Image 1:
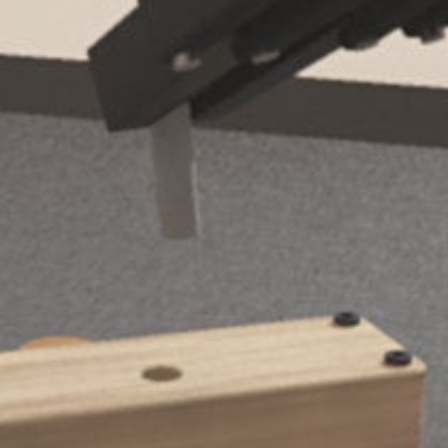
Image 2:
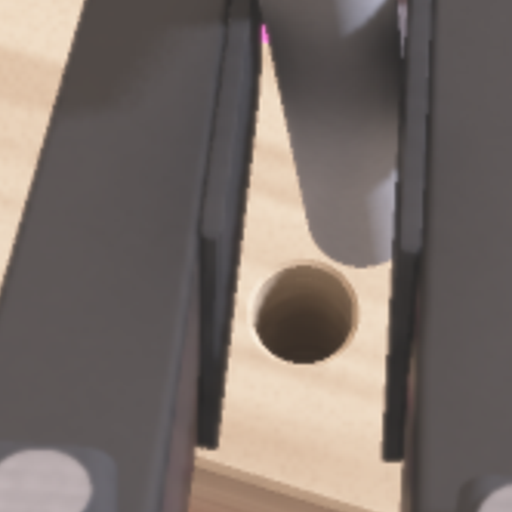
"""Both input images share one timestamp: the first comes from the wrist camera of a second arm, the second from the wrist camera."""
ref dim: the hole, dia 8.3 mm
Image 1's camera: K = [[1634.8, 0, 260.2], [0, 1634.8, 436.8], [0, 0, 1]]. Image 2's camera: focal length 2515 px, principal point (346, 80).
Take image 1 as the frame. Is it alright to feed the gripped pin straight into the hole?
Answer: Not yet. Tilt the gripped pin's upper end 6° to the right, pivoting on its lower end. Move the gripped pin 3.6 mm to the left and 2.3 mm nearer to the camera. Then slide it straight in.
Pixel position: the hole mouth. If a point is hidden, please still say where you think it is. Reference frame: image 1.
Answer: (160, 373)
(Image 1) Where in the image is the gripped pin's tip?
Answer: (180, 233)
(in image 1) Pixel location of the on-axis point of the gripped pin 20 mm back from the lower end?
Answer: (170, 132)
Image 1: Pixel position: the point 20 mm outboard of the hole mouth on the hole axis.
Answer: (161, 278)
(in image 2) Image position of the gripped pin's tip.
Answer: (362, 215)
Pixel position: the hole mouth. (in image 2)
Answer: (303, 313)
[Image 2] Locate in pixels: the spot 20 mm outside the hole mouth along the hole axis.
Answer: (302, 243)
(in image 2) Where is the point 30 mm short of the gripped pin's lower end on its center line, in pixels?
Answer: (334, 34)
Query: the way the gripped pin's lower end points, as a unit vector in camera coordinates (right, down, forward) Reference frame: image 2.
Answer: [0.06, 0.41, 0.91]
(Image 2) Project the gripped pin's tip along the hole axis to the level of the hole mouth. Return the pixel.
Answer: (355, 317)
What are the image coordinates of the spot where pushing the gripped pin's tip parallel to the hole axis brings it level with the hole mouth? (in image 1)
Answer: (178, 369)
